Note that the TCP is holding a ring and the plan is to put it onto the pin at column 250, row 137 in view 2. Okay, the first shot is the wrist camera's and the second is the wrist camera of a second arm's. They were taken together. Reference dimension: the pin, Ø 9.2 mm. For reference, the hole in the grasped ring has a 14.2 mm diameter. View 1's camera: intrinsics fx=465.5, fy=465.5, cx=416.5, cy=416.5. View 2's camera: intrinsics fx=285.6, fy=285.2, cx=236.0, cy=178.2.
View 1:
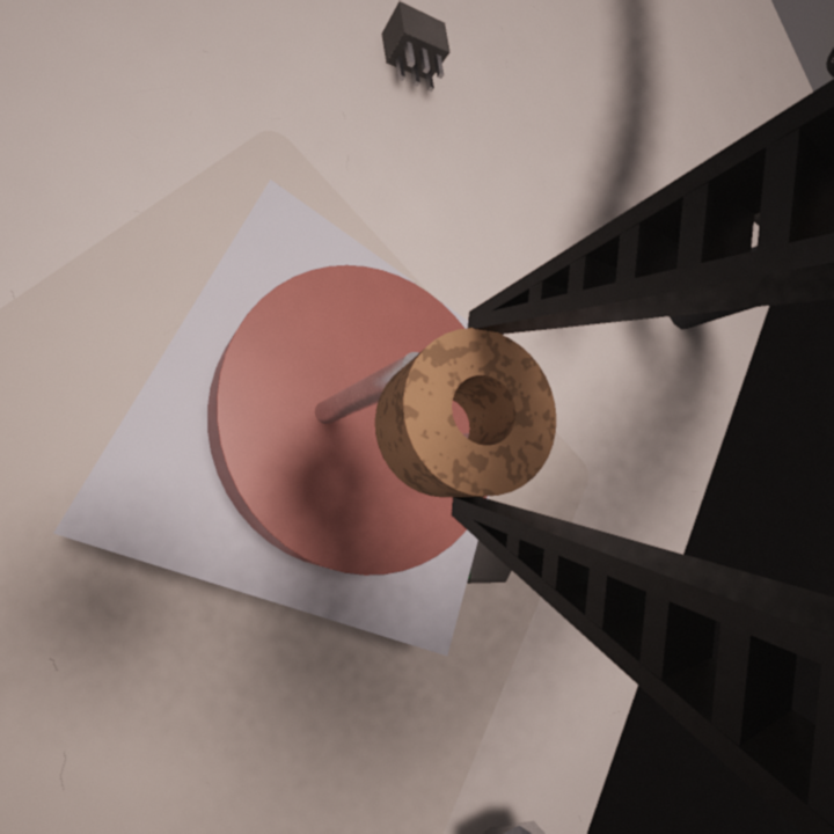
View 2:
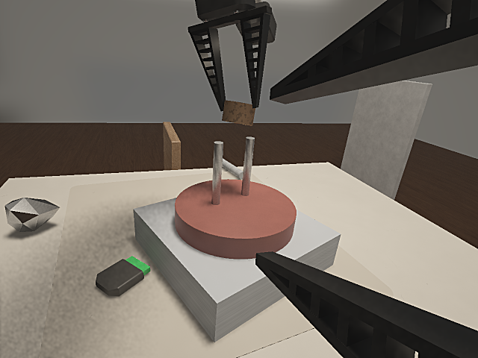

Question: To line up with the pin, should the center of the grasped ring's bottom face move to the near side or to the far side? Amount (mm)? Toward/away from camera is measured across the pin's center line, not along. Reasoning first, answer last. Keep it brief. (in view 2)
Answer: View 2: leading end at x=237, y=123, pin at x=250, y=137
View 1: leading end at x=442, y=426, pin at x=417, y=368
Let g be the gap along the axis, d the offset away from view 2's camera, and s the offset to the right in view 2
s ≈ -15.7 mm
In view 2 it looks 14.6 mm out along the axis: 0.97 g + 0.26 d + 0.01 s = 14.6
In view 1 it looks -0.4 mm out along the axis: 0.59 g - 0.81 d + 0.05 s = -0.4
Solving: g = 12.8 mm, d = 8.9 mm
Answer: near side, 8.9 mm

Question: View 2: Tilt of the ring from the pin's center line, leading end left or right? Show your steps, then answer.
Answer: Leading end at x=237, y=123
20 mm back along its center line: x=240, y=104
If it were straight, that would be at x=238, y=104
The difference has a component of 1.5 px right
At about 0.94 px/mm, that's 1.5 / 0.94 = 1.6 mm
Its tail end leans asin(1.6 / 20) = 5° that way, so its leading end points left
Answer: left

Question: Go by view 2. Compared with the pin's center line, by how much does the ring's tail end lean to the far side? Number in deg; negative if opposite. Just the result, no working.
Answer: 11
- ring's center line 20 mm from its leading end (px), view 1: x=481, y=411
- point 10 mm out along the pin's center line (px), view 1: x=437, y=358
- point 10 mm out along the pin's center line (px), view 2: x=251, y=128
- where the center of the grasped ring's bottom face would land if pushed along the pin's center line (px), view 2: x=236, y=134
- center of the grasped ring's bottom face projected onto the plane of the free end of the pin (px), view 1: x=414, y=433
